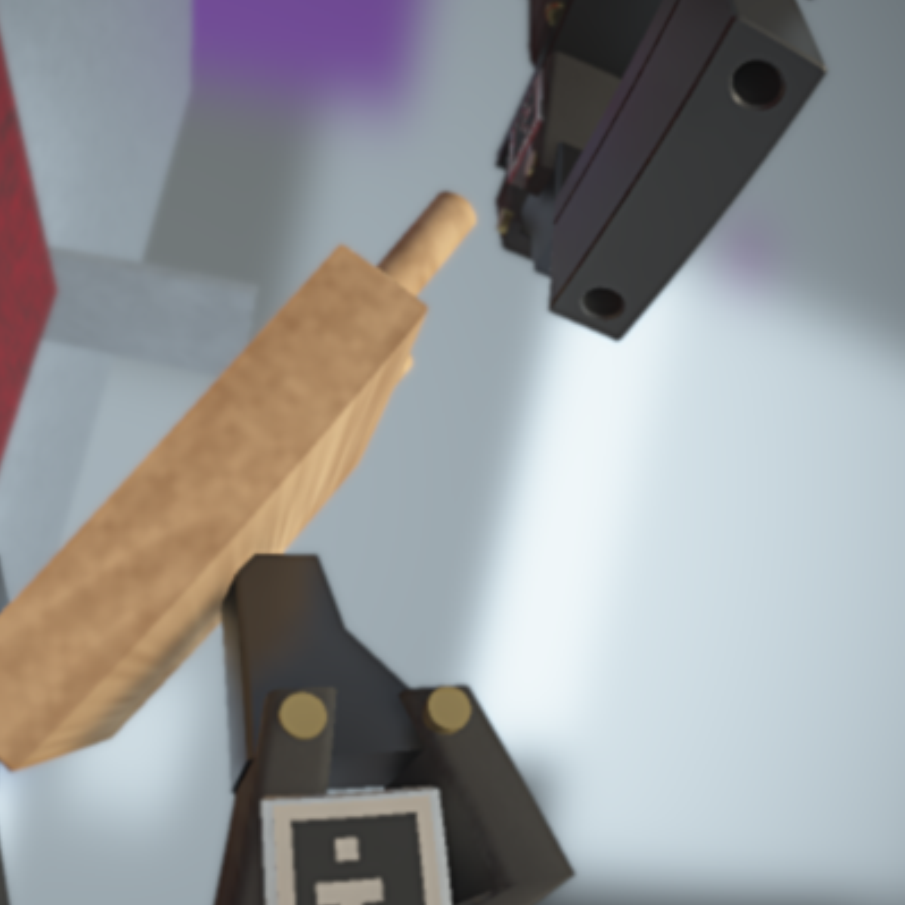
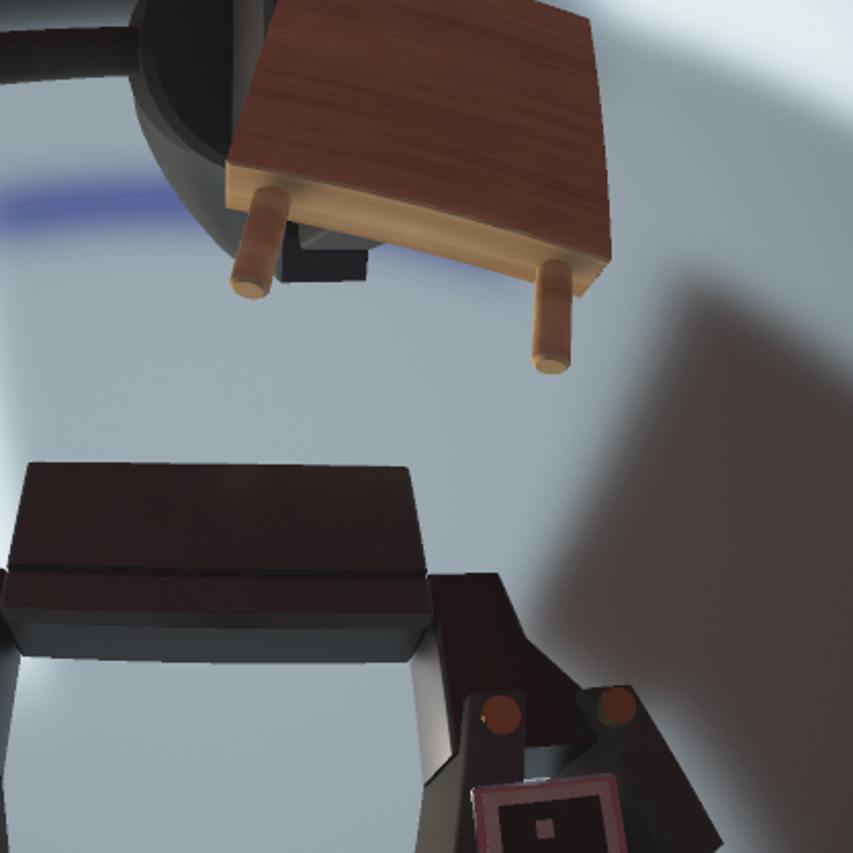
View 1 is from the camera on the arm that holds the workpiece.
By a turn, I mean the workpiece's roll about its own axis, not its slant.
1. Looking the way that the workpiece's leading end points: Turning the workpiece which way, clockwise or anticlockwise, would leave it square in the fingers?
clockwise
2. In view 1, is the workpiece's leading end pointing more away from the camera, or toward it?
away
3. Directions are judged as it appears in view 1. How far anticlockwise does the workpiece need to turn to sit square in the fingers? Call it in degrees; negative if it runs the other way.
-12
